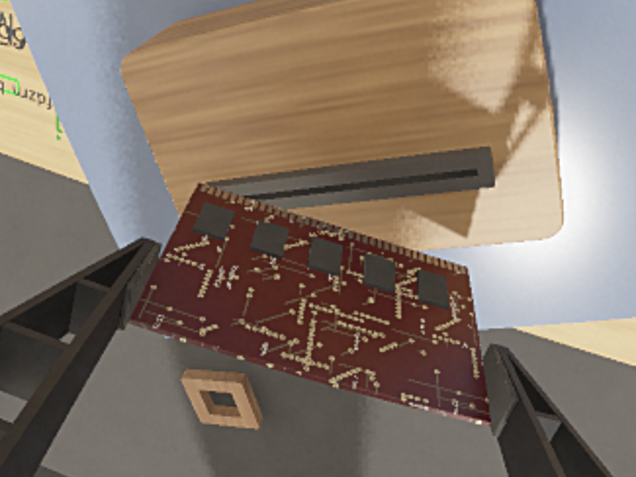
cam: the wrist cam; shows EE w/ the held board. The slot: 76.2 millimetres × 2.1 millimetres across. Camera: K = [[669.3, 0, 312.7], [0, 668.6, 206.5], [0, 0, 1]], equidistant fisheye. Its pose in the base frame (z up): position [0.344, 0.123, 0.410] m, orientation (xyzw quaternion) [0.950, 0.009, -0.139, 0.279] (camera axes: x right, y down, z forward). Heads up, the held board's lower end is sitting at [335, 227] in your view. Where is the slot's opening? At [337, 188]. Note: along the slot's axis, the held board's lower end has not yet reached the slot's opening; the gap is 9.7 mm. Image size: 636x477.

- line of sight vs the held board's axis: 32 deg
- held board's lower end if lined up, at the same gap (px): [329, 207]
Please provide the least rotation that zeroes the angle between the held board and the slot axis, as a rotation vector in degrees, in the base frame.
[3, -10, 0]
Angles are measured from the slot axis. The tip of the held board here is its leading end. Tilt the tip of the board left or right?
Right
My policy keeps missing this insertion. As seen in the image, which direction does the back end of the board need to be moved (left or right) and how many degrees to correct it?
Left, 9 degrees
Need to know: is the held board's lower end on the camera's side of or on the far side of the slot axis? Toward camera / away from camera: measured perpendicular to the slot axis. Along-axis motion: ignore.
far side
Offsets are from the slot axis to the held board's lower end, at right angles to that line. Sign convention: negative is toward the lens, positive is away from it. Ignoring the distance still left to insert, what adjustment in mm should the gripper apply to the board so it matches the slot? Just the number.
-5.3
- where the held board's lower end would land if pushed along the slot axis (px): [343, 208]
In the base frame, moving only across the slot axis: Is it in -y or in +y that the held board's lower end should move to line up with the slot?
+y
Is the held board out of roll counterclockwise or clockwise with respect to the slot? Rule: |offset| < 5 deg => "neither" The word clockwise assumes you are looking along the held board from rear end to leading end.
clockwise
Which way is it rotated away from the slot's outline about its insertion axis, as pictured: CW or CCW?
CW
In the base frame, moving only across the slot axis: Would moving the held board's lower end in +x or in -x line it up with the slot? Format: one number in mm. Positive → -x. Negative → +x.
1.4
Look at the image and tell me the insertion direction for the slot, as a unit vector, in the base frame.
[0.00, 0.00, -1.00]
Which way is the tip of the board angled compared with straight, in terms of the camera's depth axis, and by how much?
Away from the camera, 6°
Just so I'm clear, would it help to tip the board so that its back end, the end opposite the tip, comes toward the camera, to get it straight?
No
